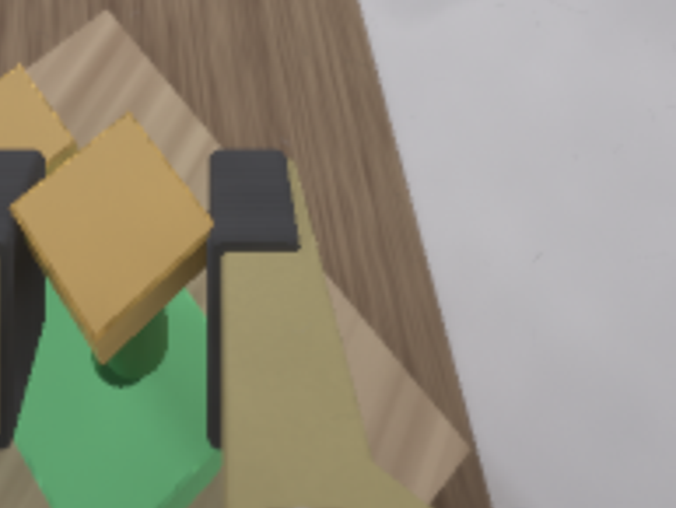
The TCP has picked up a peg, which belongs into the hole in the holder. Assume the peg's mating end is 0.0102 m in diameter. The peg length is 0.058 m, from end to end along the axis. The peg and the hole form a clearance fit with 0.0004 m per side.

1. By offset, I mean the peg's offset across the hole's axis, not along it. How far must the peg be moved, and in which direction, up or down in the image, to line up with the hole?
3 mm up
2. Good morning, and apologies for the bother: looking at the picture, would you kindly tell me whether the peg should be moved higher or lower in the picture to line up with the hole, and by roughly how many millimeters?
Higher, by 3 mm
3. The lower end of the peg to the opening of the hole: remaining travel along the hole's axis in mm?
Can't tell exactly from nearly end-on: about 15 to 36 mm. A side view would settle it.
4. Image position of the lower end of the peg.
[135, 338]
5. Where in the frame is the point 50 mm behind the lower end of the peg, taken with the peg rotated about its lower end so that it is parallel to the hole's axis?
[110, 238]
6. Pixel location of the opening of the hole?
[123, 348]
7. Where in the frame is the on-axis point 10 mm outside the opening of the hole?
[119, 335]
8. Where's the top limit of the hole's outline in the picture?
[125, 311]
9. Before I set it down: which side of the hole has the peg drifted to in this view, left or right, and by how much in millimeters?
Right, 3 millimeters
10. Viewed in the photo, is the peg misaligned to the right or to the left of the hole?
Right
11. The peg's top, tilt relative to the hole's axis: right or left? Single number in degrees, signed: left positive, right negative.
-1
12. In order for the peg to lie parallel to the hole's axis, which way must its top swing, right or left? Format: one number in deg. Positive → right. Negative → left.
-1
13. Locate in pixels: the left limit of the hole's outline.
[91, 348]
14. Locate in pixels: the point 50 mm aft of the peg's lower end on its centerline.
[117, 238]
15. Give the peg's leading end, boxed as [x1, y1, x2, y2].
[102, 300, 168, 379]
